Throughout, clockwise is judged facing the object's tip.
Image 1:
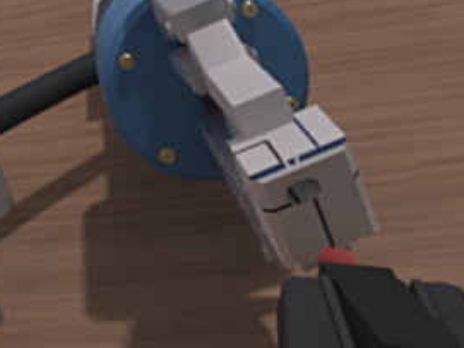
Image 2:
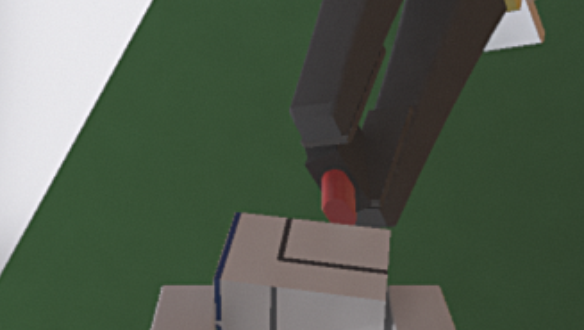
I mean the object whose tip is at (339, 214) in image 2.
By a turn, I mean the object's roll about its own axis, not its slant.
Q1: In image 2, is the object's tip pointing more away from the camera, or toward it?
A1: toward
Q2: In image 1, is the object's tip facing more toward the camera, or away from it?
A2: away
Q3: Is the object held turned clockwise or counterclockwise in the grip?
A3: counterclockwise
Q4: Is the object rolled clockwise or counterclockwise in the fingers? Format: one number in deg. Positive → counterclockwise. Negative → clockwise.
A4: 5.7
